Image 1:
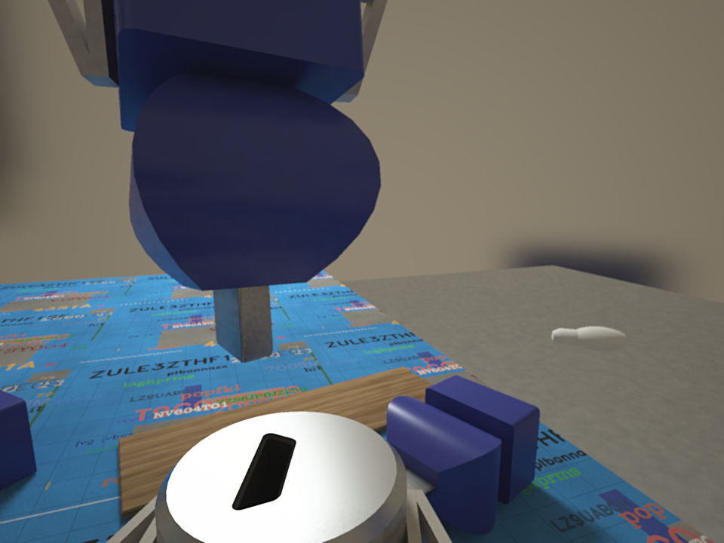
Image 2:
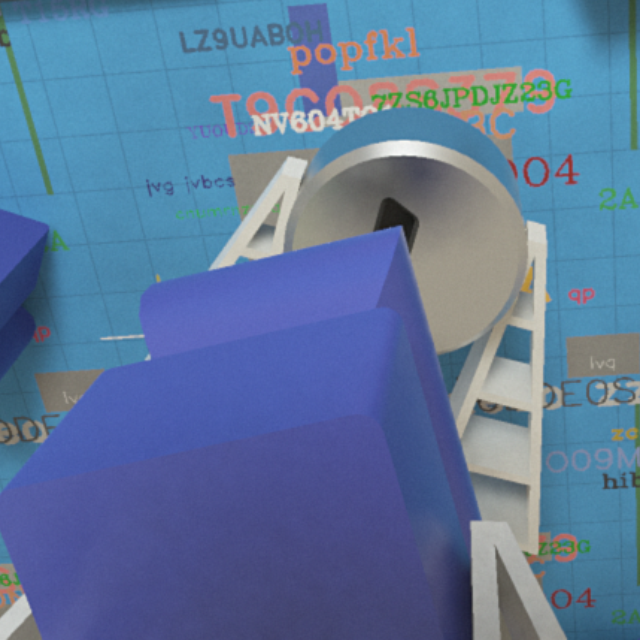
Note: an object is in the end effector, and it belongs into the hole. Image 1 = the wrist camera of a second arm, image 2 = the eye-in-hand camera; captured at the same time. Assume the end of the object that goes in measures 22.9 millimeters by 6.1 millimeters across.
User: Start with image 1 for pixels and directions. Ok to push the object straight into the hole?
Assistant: Not yet. Tilt the object's rear end 8° nearer to the camera, pivoting on its leading end. Turn it 30° clockwise, as seen from its rear end. Move the object 4 mm to the right. Then slide it straight in.
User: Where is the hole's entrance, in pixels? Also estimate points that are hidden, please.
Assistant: (269, 466)
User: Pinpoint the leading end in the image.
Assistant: (244, 349)
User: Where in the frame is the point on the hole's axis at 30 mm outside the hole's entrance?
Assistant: (264, 318)
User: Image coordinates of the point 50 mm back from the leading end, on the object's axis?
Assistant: (226, 78)
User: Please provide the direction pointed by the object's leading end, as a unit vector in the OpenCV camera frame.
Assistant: [0.06, 1.00, 0.03]
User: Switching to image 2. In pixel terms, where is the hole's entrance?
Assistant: (387, 258)
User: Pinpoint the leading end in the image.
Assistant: (353, 330)
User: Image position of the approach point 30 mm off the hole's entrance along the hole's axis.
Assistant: (373, 353)
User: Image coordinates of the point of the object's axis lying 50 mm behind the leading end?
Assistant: (289, 545)
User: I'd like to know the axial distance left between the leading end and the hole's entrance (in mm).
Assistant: 24 mm
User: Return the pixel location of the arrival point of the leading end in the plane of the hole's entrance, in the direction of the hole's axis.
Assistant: (367, 257)
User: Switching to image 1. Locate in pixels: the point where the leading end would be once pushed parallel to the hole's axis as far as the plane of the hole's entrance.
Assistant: (249, 468)
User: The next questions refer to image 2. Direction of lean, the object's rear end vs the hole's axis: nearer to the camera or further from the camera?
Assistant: nearer
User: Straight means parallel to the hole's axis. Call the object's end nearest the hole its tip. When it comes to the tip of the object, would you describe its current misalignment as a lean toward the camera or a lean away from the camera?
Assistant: Away
